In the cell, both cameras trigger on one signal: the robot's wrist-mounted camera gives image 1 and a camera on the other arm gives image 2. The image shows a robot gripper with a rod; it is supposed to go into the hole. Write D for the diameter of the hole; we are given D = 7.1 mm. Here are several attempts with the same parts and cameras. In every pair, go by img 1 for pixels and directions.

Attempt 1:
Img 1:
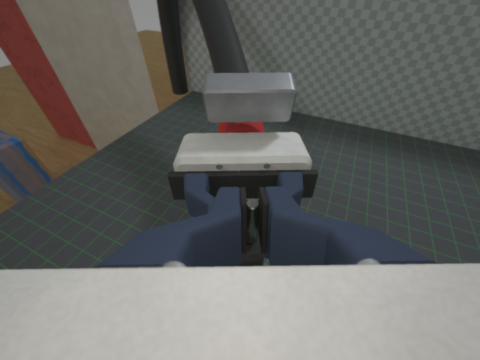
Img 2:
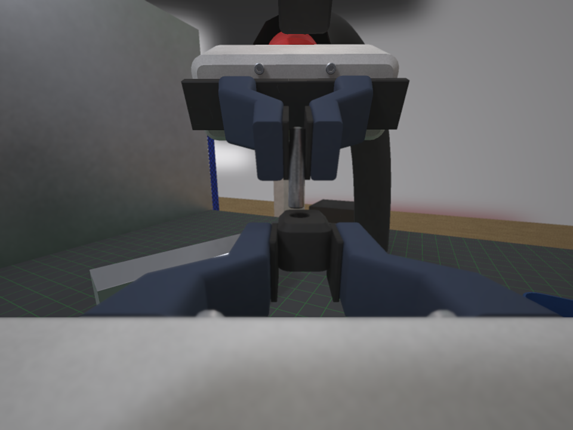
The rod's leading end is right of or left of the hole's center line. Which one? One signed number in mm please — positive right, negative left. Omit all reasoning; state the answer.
1
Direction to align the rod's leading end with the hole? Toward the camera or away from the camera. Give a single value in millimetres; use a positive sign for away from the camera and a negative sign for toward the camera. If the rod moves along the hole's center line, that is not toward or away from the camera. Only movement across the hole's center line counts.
2
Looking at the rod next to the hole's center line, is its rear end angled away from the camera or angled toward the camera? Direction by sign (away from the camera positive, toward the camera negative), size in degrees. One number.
-2.3
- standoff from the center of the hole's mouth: 2 mm

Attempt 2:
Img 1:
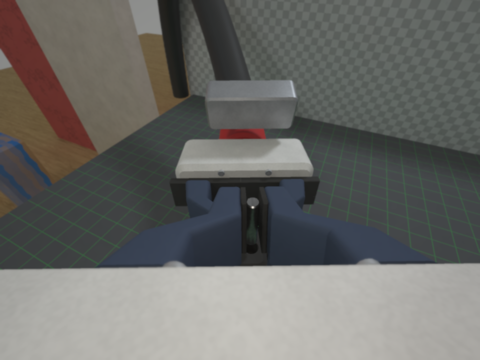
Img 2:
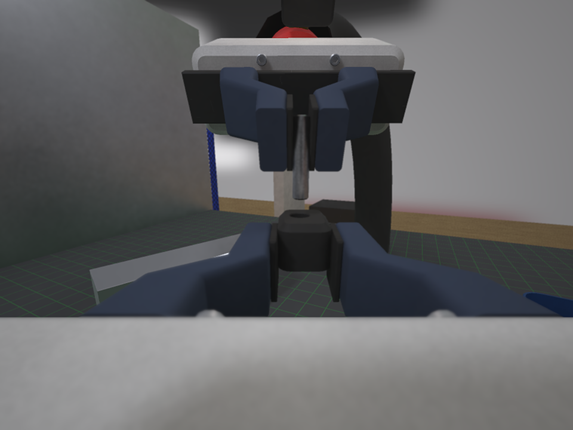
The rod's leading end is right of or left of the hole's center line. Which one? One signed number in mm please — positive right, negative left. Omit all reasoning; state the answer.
0
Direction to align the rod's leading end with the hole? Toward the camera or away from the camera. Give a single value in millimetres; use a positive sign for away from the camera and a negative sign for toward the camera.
0
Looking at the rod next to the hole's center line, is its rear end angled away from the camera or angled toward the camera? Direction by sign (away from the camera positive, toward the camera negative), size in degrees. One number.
0.0
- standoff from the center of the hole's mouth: 6 mm

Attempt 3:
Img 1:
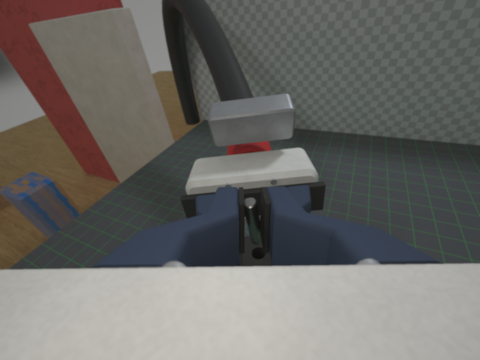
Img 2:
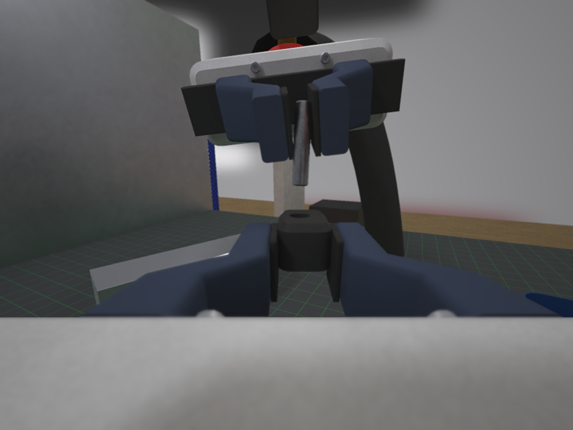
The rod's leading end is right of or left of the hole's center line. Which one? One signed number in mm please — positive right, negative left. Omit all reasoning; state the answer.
0
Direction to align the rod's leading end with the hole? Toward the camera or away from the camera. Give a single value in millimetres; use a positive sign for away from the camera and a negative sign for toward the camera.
0
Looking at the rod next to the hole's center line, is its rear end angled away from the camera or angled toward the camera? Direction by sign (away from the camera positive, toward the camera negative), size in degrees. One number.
-4.8
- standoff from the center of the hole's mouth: 11 mm

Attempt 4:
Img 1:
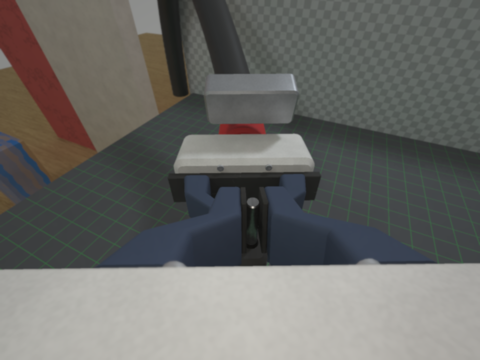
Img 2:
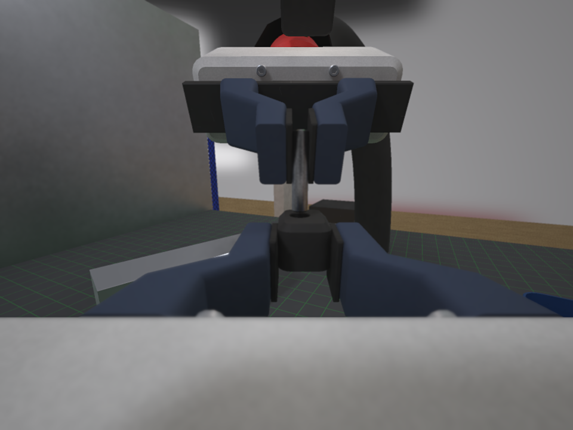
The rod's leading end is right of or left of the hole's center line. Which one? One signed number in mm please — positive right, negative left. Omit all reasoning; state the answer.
0
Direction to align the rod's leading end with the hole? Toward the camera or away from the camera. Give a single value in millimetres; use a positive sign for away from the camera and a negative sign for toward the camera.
0
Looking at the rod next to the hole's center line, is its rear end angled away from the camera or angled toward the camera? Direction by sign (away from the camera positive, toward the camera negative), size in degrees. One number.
0.0
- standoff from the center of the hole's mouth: 2 mm

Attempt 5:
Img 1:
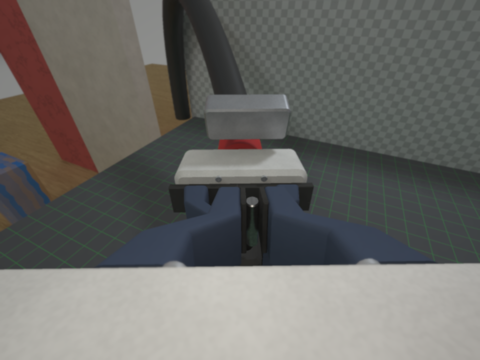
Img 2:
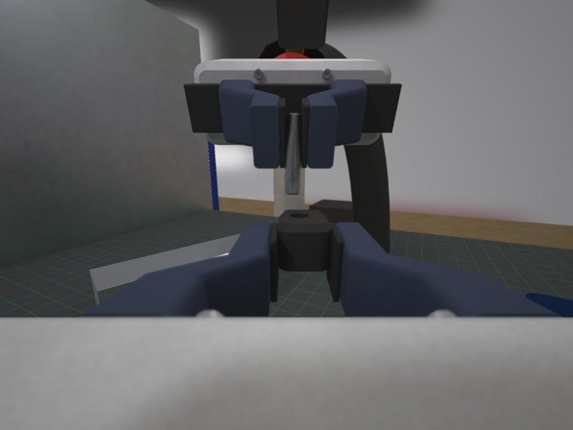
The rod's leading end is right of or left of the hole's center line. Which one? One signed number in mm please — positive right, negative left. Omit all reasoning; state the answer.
3
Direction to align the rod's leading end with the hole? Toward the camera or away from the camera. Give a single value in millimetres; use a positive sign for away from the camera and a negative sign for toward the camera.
4
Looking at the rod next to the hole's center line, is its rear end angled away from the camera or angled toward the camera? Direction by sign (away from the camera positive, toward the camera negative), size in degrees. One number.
-3.0
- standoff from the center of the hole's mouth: 7 mm

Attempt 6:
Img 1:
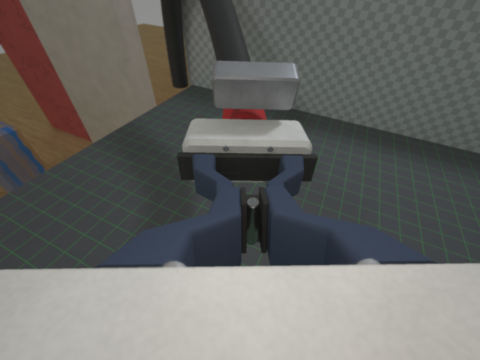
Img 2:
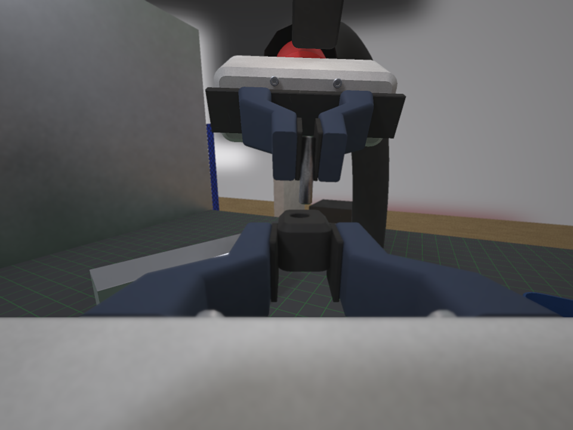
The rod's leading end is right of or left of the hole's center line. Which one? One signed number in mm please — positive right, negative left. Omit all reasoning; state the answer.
0
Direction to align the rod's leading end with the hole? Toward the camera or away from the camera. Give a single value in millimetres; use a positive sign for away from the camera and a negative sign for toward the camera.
20
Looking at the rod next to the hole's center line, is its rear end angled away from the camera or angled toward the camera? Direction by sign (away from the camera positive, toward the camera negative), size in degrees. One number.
0.7
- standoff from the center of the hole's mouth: 0 mm
